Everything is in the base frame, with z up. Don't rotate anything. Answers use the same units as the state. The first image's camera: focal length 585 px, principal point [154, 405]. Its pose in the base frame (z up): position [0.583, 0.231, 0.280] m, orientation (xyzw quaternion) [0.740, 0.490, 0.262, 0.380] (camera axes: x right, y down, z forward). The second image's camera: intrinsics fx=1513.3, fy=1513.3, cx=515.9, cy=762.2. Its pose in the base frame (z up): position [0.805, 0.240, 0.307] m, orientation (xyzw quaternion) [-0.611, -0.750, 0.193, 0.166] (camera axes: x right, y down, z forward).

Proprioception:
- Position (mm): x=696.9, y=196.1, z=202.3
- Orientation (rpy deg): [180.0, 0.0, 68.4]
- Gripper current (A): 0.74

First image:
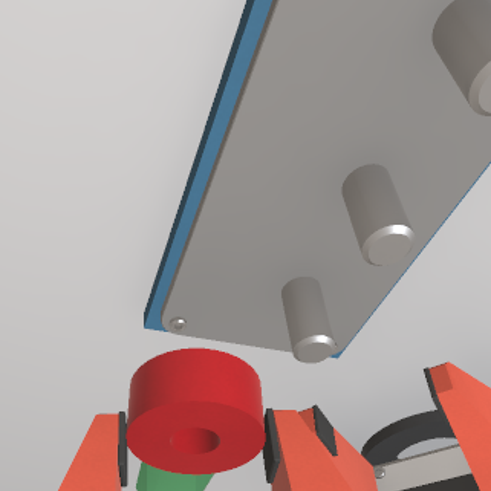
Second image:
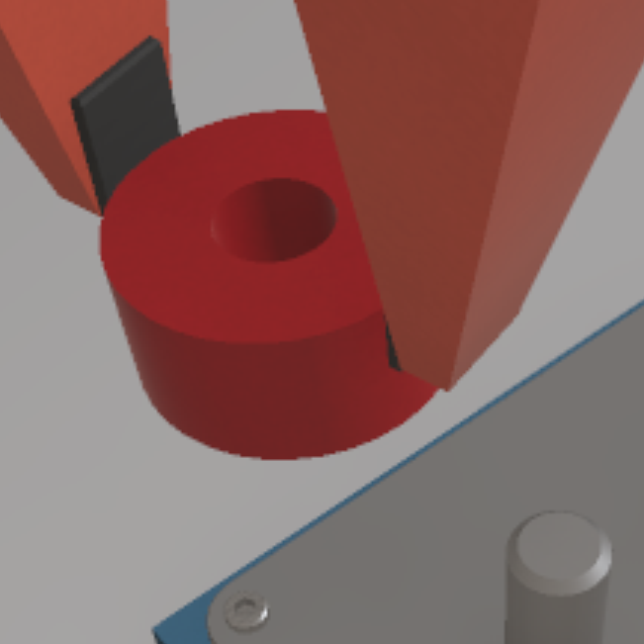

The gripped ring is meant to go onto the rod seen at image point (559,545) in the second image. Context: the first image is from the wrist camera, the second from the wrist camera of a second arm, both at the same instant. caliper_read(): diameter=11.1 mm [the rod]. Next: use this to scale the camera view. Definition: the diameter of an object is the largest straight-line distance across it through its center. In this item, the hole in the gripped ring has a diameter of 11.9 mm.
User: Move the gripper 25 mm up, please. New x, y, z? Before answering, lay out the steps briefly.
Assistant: Now at x=696.9, y=196.1, z=202.3
Move by x=0.0, y=0.0, z=25.0
x: 696.9 + 0.0 = 696.9
y: 196.1 + 0.0 = 196.1
z: 202.3 + 25.0 = 227.3
So: x=696.9, y=196.1, z=227.3

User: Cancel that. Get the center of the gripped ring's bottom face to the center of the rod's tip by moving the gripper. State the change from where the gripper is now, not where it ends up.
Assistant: x=11.6, y=29.9, z=-11.1

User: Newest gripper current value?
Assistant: 0.74 A
